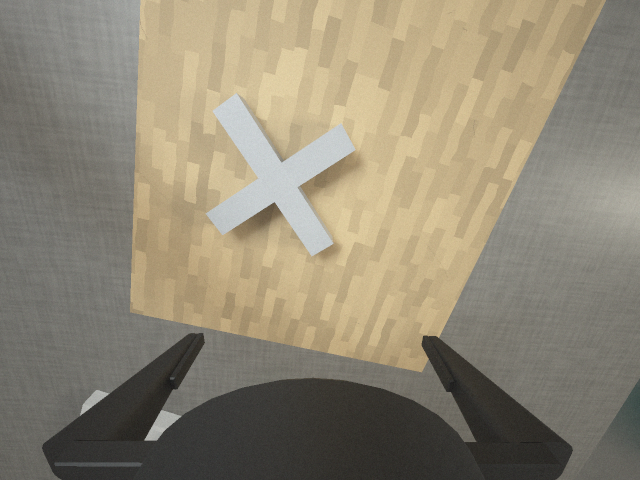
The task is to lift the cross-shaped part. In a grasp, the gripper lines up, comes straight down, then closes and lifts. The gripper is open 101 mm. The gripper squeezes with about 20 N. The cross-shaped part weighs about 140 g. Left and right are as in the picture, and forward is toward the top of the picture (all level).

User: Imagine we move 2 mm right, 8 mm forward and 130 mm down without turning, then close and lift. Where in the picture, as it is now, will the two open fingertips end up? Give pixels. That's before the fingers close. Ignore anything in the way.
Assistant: (262, 234) and (371, 236)

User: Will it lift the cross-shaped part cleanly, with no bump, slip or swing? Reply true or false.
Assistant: false
